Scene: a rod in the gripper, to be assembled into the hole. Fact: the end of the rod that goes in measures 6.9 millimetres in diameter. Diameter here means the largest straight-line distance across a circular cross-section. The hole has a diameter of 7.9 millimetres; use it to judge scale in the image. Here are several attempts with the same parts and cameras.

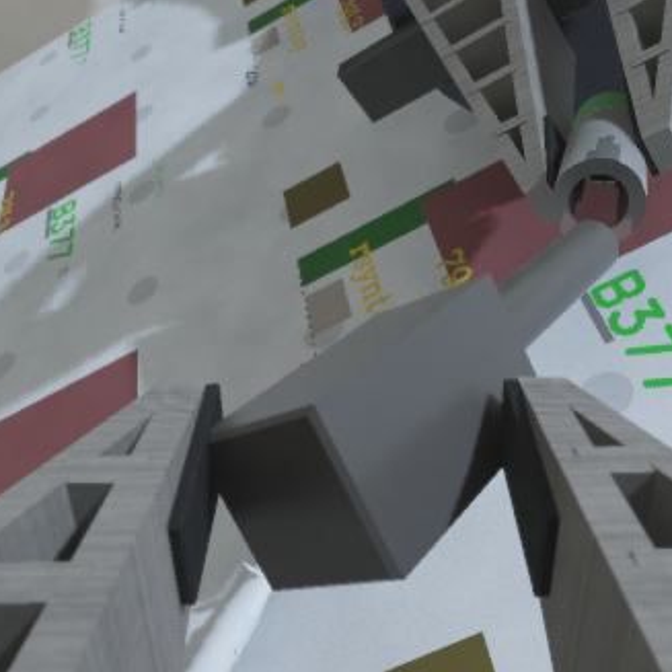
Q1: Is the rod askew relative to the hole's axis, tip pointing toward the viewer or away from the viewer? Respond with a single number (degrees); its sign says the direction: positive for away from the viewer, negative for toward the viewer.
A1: 0
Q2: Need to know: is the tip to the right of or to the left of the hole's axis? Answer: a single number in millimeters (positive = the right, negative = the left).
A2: 0.0
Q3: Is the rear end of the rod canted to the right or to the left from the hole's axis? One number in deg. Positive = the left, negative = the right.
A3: +17
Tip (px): (591, 247)

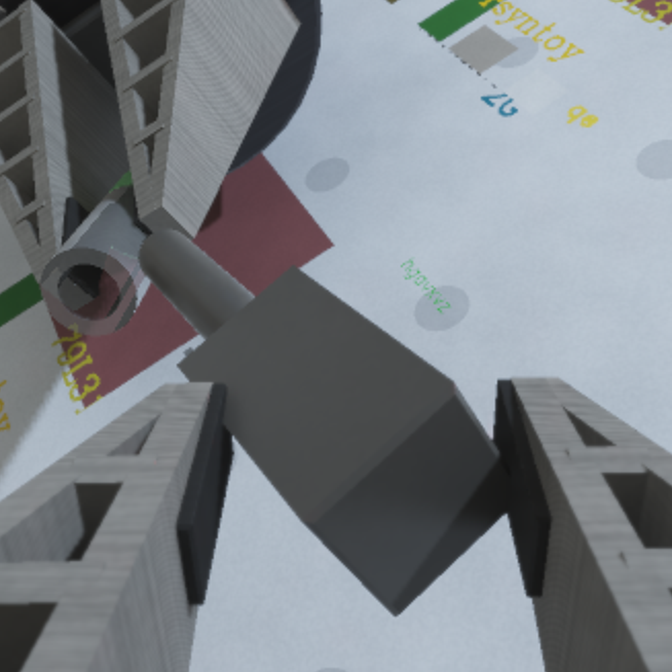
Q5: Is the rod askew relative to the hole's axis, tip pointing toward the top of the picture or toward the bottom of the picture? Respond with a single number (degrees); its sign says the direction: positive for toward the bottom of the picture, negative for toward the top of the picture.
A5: +1
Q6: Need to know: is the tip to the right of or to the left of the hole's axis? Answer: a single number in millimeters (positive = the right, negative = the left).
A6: +10.9
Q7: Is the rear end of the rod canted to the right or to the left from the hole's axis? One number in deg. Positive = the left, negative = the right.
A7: -28
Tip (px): (166, 256)

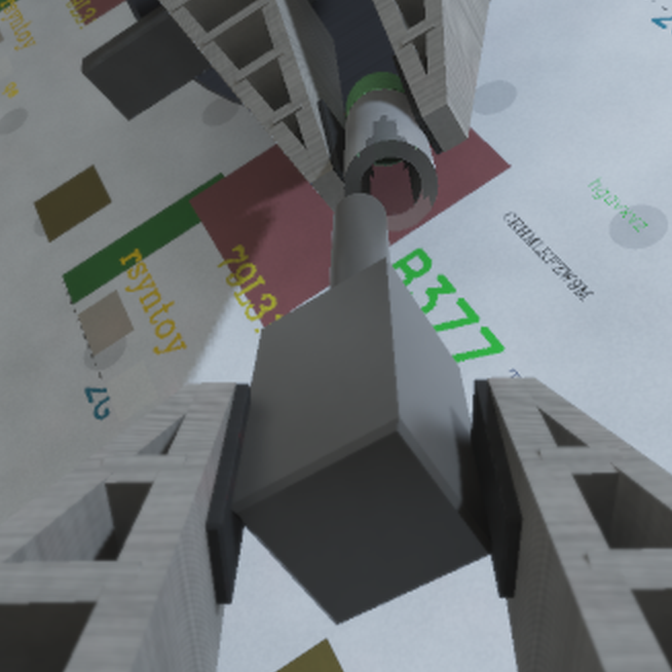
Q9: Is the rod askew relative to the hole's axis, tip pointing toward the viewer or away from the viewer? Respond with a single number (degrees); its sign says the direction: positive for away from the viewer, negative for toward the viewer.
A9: 0
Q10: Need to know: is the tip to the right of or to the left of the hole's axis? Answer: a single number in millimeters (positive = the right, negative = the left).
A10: -4.3
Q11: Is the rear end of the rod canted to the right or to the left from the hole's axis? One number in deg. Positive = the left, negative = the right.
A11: 0
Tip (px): (359, 218)

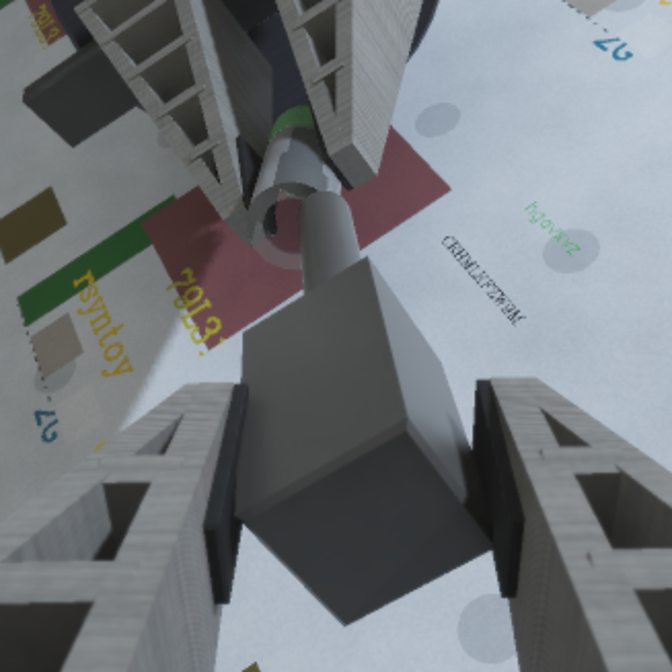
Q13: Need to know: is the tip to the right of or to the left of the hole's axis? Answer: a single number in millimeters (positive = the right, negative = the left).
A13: +3.9
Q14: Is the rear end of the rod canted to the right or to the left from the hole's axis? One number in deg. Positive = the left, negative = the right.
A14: -5
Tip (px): (324, 216)

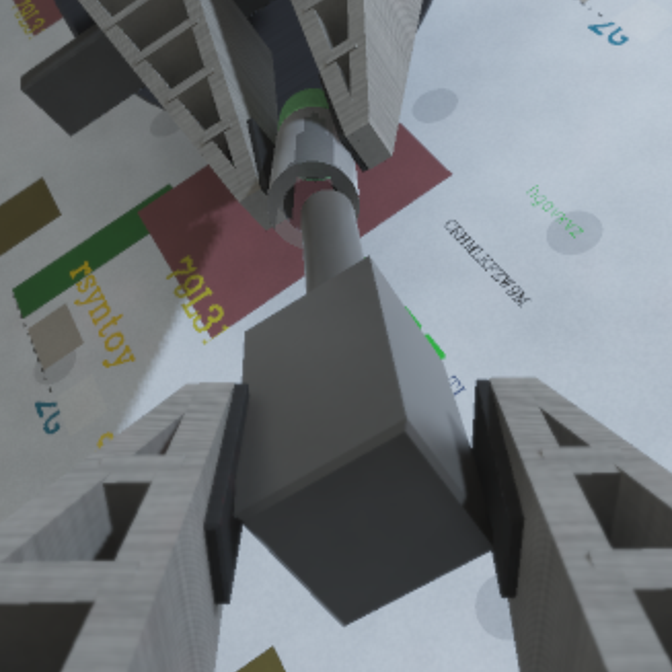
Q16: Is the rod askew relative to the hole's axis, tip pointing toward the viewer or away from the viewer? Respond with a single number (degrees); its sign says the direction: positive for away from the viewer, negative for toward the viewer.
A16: 0
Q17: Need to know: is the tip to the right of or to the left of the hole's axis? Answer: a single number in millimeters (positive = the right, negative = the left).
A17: +1.8
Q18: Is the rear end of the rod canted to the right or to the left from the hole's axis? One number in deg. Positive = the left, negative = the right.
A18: -3
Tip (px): (327, 215)
